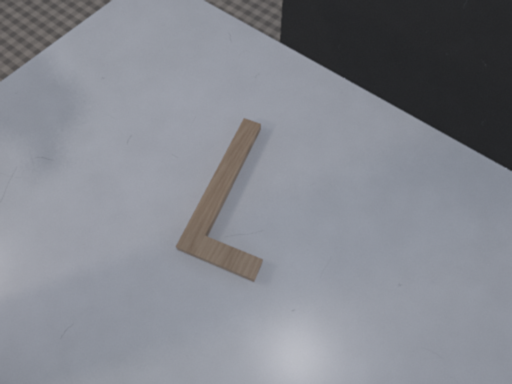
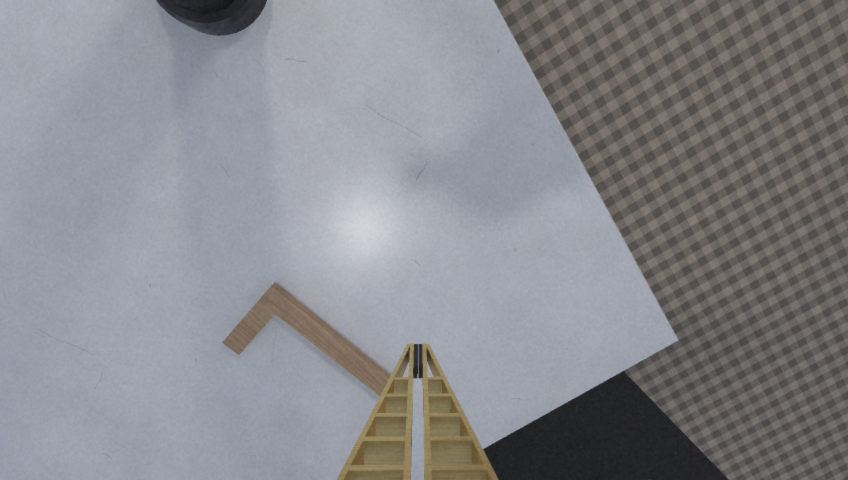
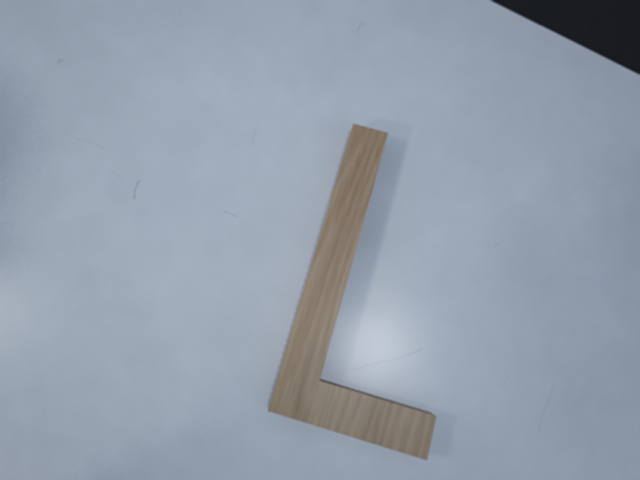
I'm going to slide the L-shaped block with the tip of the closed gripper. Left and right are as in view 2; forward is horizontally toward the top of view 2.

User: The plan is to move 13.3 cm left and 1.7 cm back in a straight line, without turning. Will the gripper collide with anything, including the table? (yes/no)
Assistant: no
